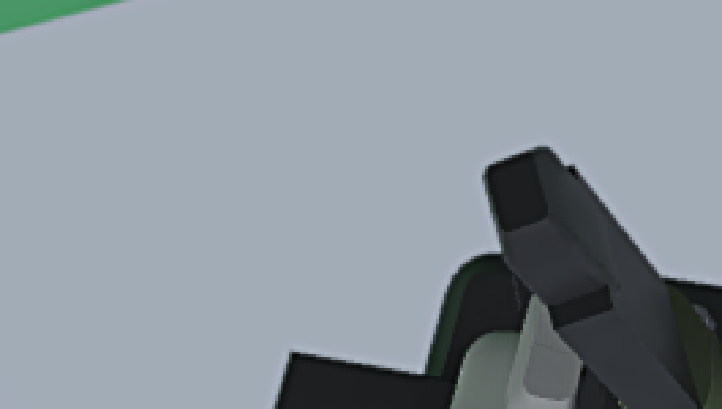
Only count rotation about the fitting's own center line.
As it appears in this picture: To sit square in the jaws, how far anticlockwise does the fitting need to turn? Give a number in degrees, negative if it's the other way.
-29
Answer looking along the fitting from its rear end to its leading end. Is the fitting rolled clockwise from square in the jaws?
yes
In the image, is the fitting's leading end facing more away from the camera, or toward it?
toward
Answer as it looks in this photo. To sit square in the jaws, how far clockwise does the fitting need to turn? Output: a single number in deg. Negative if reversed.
29
